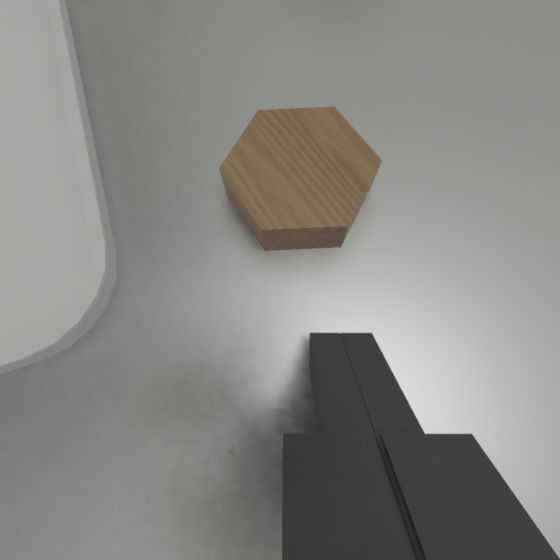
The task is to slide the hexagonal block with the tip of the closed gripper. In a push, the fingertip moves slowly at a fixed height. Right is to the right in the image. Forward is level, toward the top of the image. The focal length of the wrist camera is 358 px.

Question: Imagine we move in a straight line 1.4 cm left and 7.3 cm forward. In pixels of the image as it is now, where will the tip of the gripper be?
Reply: (302, 201)

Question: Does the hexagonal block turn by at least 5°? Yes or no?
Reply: No

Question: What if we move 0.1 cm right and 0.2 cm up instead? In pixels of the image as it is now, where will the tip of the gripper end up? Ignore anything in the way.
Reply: (341, 348)
